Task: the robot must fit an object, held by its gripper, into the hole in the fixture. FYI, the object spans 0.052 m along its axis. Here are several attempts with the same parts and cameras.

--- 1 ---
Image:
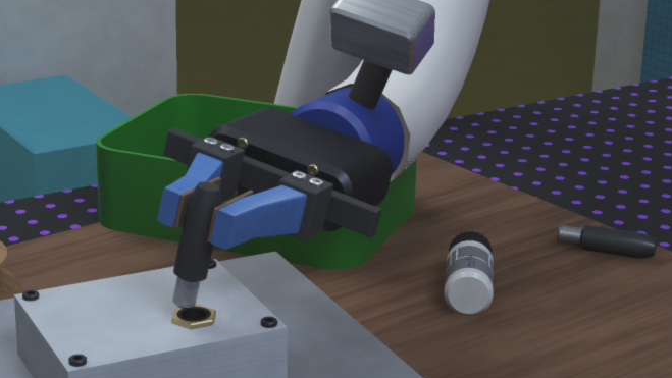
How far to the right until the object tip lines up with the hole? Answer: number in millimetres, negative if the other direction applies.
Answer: 4
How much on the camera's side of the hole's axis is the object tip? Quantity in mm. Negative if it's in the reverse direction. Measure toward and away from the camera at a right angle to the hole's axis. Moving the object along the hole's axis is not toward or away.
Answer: 0
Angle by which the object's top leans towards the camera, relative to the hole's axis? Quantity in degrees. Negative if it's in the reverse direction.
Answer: 1
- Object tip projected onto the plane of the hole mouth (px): (183, 313)

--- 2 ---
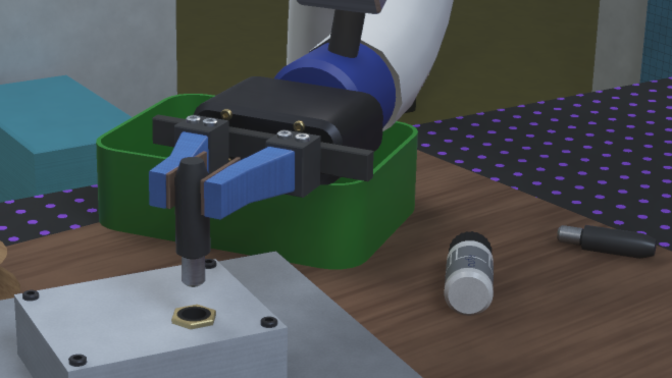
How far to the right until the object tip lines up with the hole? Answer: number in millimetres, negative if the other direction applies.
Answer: 0
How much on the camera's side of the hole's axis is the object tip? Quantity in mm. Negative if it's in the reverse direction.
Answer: 0
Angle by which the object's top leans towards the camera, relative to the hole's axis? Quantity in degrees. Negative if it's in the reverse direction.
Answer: 0
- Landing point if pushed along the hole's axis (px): (193, 313)

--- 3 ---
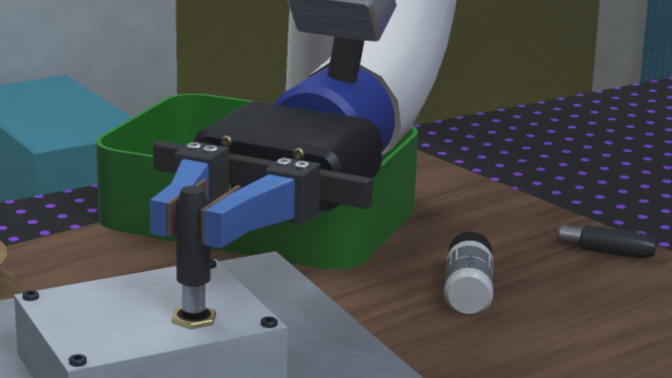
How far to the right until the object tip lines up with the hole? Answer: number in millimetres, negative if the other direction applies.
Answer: 0
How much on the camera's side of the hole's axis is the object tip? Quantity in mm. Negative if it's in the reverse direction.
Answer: 0
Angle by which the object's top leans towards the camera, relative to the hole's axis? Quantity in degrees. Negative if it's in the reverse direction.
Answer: 0
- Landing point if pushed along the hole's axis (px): (194, 313)

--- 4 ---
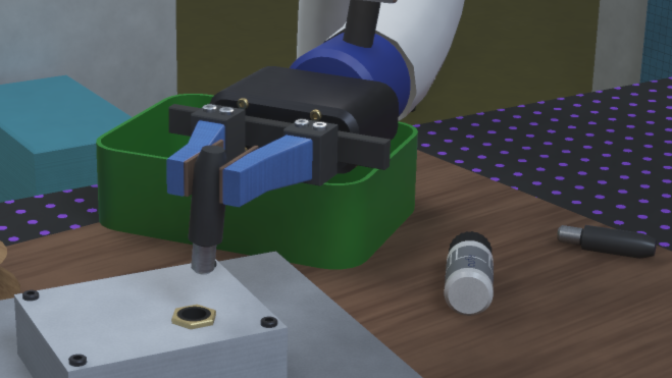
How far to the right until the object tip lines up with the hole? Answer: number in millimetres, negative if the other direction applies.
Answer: -4
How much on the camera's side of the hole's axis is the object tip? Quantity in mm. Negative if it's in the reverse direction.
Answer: -3
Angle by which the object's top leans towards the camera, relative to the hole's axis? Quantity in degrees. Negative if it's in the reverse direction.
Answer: 1
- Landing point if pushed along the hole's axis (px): (202, 310)

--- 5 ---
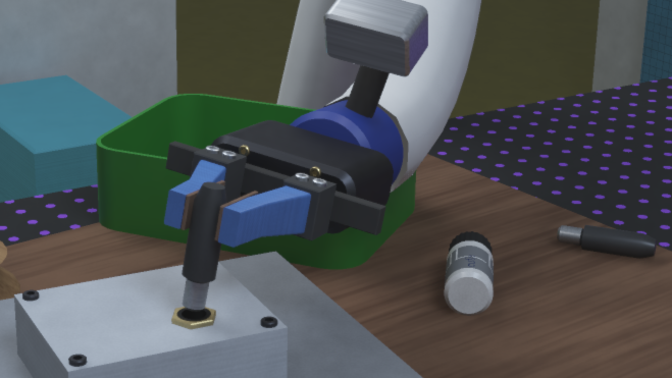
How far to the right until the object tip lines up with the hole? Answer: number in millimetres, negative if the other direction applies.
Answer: 0
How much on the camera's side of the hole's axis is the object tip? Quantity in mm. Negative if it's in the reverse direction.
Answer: 0
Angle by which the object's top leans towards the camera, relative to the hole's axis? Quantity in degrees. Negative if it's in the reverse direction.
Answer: -3
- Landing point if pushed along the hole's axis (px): (193, 313)

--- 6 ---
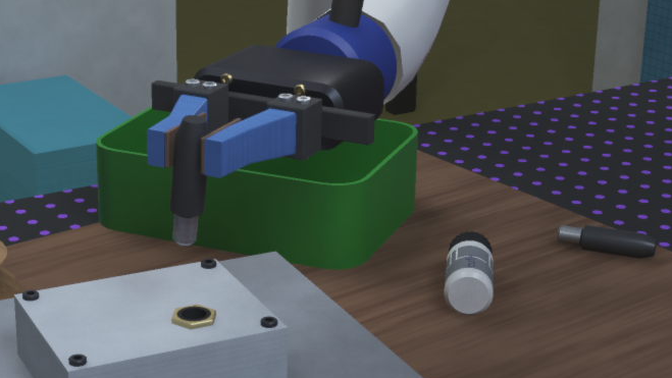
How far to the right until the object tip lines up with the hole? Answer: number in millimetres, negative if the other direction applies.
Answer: 3
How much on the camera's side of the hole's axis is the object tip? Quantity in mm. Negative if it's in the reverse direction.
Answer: -2
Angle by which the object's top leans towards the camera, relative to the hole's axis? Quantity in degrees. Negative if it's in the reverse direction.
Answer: 3
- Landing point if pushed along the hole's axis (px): (185, 311)

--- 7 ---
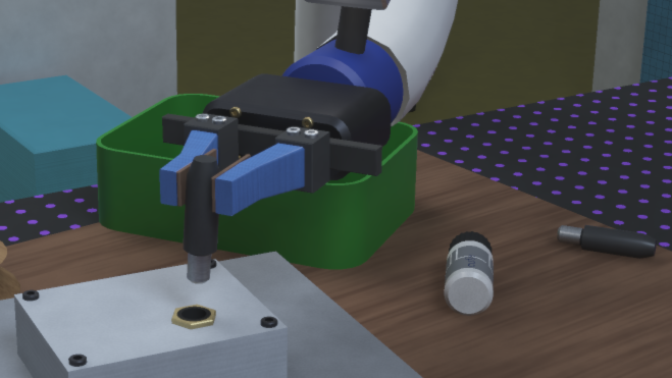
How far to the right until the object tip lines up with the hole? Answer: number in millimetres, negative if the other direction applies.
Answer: -2
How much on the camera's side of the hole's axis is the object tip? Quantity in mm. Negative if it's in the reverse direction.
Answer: -6
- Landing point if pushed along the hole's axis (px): (198, 307)

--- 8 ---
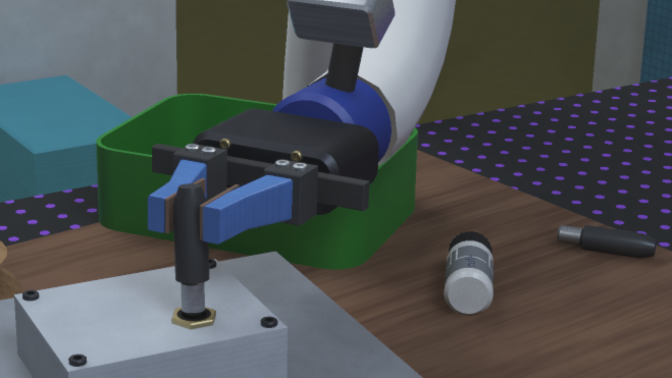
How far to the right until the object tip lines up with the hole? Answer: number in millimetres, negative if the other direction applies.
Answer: 0
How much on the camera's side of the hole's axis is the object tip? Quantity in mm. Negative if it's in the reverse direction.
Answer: 0
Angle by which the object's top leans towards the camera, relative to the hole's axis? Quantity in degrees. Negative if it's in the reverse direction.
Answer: -8
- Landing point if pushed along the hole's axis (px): (193, 314)
